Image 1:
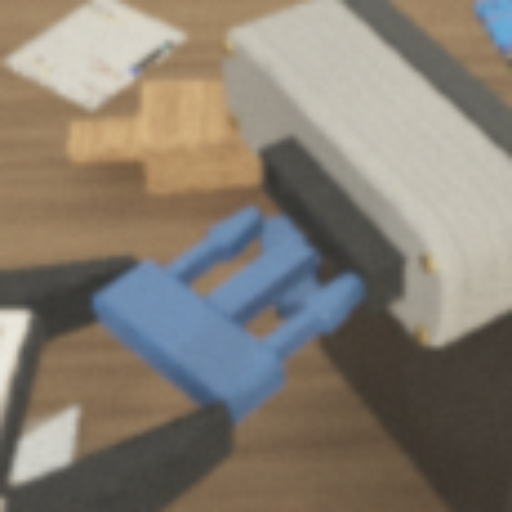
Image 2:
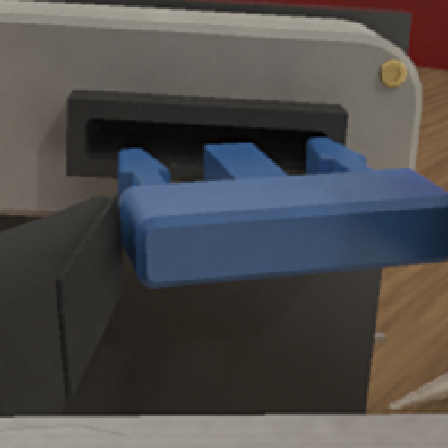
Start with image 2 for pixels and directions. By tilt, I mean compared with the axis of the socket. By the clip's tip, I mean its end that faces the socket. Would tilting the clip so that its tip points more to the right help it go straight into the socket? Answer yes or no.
yes

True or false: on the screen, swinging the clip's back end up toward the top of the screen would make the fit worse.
False

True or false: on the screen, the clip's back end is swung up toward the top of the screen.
False

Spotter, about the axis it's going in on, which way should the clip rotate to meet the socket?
Clockwise

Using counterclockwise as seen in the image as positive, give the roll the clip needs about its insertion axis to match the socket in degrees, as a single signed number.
-4

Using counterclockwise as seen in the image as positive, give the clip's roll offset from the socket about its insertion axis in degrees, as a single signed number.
4

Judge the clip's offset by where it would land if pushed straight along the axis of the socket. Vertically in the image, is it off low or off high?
Low

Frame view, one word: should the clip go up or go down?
up

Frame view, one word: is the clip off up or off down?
down

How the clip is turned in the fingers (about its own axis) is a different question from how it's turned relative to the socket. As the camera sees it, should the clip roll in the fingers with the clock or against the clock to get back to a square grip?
against the clock

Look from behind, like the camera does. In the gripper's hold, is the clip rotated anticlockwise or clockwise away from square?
It's rotated clockwise by 2 degrees.

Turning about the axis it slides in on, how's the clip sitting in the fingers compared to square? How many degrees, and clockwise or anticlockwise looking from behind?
2 degrees clockwise

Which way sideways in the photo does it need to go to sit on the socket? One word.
left

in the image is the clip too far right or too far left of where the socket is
too far right

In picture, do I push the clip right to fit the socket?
No
